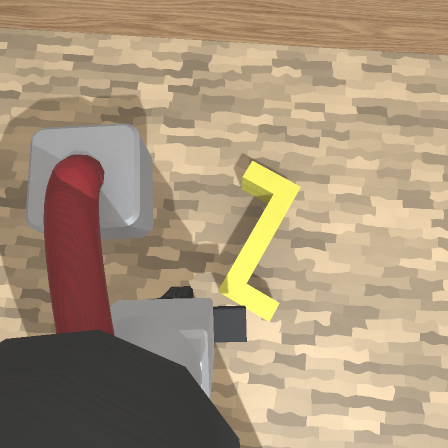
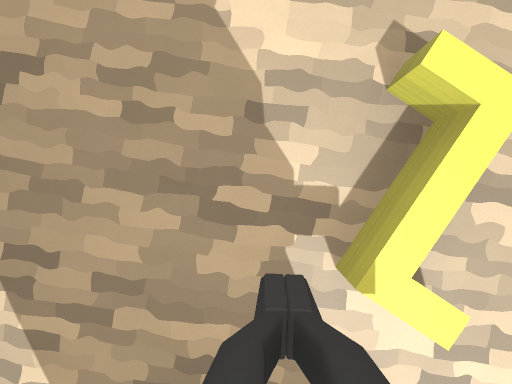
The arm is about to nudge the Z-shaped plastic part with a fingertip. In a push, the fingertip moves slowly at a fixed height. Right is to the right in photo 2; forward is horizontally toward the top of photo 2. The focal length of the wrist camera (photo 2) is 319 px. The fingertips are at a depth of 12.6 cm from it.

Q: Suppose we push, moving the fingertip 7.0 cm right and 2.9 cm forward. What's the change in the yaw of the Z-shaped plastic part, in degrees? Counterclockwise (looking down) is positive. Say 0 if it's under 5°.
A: 33

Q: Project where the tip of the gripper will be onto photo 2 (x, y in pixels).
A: (462, 223)

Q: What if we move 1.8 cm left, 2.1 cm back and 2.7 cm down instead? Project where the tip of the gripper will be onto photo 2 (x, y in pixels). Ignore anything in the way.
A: (241, 318)

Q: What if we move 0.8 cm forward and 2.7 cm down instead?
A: (279, 258)
